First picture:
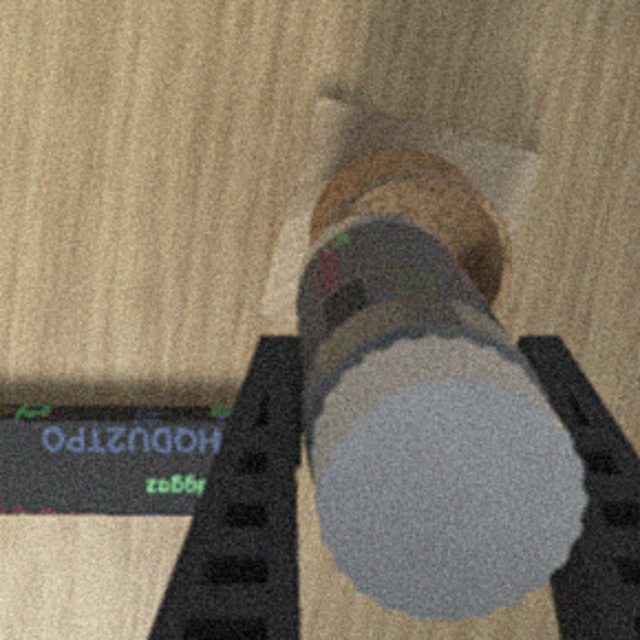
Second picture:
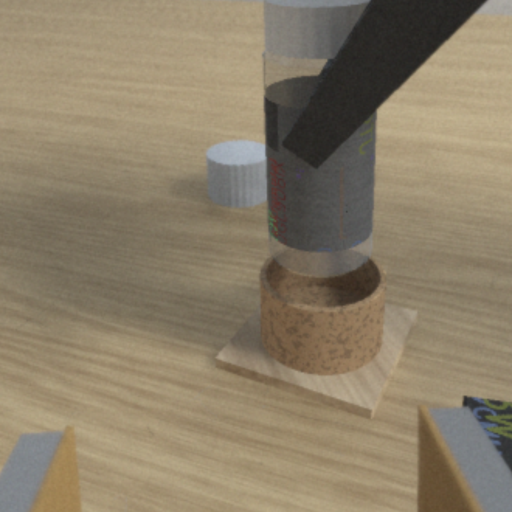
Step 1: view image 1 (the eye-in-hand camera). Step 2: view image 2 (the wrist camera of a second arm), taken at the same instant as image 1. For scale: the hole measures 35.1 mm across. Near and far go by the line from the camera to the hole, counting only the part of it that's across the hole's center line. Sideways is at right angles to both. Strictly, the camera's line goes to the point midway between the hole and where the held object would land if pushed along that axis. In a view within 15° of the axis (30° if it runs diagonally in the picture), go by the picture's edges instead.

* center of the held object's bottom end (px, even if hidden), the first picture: (376, 288)
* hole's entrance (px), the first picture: (413, 267)
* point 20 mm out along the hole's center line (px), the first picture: (431, 302)
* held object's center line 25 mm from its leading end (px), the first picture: (393, 337)
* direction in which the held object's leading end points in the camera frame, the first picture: [0.01, -0.23, 0.97]
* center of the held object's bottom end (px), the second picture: (320, 252)
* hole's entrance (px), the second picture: (322, 273)
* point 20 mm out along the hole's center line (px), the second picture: (324, 215)
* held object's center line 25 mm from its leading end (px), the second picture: (320, 174)
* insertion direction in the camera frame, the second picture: [0.01, 0.92, 0.38]
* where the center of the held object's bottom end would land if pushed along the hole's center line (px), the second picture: (319, 288)
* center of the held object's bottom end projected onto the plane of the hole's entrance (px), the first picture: (369, 267)
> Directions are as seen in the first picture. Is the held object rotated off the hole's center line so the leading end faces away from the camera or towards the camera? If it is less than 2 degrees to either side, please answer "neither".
neither
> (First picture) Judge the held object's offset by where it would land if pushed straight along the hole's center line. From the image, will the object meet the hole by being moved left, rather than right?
No
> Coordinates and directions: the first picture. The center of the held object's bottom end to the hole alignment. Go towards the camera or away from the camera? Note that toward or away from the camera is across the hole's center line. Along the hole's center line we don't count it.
away
